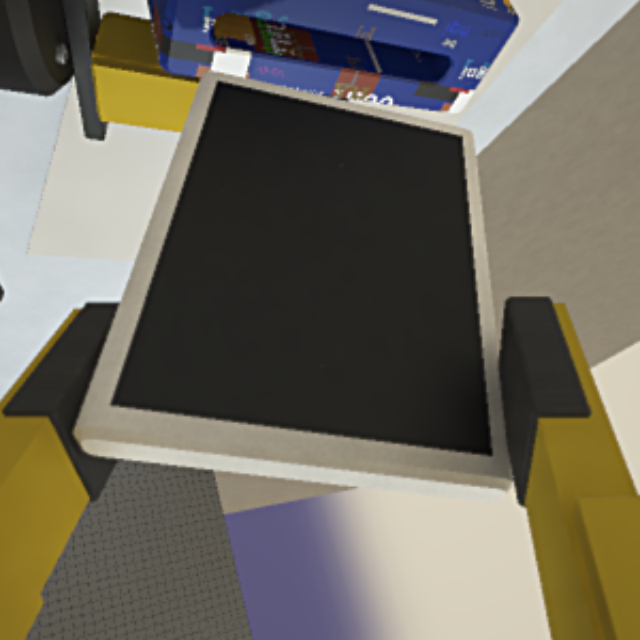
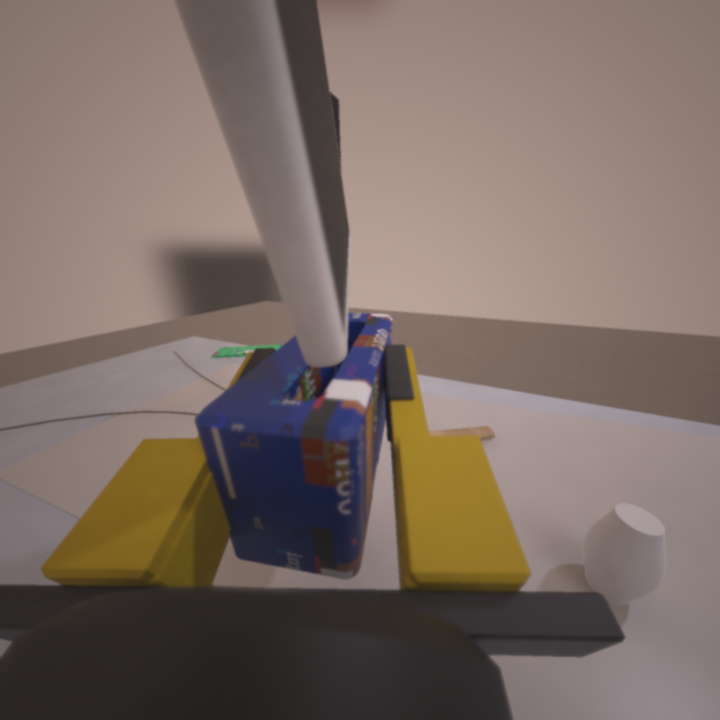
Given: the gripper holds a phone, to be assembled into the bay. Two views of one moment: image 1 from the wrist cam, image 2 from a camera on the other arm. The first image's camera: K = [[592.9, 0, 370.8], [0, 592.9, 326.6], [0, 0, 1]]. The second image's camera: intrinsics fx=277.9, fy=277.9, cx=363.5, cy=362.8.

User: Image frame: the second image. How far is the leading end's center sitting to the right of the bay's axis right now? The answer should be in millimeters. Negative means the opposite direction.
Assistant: 0.3

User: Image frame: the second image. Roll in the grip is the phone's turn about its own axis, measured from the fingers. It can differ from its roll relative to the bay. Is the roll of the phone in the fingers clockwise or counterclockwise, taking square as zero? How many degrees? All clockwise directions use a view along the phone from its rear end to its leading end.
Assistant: Clockwise, 16.7°

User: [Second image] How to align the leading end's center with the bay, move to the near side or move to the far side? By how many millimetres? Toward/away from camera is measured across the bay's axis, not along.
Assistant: Far side, 6.3 mm

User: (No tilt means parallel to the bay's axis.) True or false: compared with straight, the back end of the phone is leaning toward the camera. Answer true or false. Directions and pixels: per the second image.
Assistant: true

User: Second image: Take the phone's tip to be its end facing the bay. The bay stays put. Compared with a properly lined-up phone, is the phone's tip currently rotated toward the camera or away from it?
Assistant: The tip is rotated 19.8° away from the camera.

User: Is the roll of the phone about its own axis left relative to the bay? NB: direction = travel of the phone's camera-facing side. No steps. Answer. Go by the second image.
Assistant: No

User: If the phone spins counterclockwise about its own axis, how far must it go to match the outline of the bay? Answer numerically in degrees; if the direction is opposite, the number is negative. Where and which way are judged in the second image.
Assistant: -9.7

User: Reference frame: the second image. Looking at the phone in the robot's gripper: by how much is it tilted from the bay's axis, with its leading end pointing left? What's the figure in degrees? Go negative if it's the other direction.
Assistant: -8.2

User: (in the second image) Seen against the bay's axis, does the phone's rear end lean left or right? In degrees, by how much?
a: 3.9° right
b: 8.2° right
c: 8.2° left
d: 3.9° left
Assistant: c
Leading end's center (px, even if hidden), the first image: (341, 113)
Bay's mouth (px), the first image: (343, 53)
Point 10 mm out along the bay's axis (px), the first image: (353, 78)
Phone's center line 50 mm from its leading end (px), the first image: (327, 255)
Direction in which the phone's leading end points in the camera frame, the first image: [0.03, -0.81, 0.59]
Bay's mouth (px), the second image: (336, 346)
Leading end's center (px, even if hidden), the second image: (335, 286)
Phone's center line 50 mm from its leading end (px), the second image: (282, 30)
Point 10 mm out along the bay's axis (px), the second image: (335, 318)
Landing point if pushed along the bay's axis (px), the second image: (338, 353)
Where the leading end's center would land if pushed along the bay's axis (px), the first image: (321, 56)

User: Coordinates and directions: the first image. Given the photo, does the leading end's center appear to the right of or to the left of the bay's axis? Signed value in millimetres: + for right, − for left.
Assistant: -5.9

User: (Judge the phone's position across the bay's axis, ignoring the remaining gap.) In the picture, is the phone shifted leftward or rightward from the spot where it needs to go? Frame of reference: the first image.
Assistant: It's shifted leftward.
